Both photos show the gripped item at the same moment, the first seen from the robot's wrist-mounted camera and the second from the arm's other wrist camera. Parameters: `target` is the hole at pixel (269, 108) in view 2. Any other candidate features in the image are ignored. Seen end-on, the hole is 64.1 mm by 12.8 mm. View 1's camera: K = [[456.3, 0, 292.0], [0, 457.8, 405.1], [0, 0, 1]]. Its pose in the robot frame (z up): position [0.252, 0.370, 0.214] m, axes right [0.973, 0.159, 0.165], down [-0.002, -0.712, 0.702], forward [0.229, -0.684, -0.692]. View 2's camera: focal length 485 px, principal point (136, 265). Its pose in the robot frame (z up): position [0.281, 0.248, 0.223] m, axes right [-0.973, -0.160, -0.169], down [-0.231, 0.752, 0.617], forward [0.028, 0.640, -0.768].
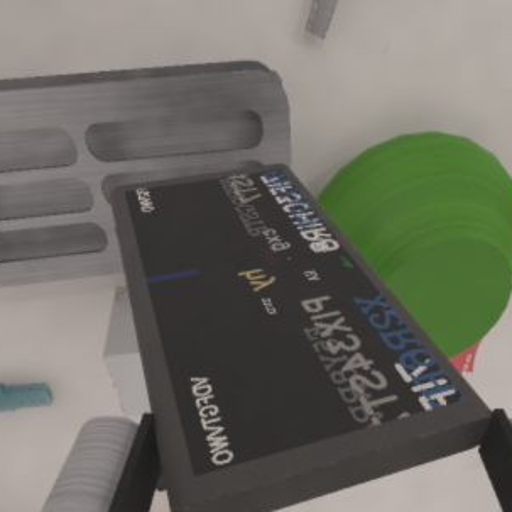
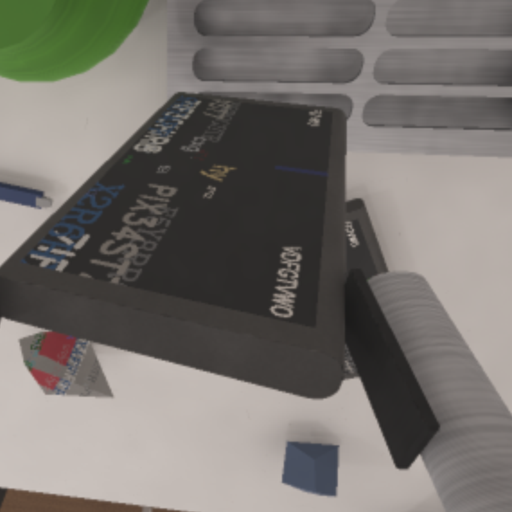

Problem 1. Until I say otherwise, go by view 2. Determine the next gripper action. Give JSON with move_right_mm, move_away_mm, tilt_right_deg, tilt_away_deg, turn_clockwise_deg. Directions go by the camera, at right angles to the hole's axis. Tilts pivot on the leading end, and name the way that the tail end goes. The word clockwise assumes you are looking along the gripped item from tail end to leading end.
{"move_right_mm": 6.0, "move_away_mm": 10.2, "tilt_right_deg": 9, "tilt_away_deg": 6, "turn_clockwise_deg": -2}
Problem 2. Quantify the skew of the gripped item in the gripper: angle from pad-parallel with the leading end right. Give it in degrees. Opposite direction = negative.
19
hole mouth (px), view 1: (176, 136)
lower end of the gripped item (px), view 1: (204, 189)
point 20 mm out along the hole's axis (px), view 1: (175, 154)
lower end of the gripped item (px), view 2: (253, 114)
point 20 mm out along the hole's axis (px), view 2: (271, 128)
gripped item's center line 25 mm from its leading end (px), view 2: (241, 138)
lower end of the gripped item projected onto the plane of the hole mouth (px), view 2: (252, 86)
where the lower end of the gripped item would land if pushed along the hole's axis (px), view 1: (202, 160)
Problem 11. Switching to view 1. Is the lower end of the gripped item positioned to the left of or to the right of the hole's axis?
right
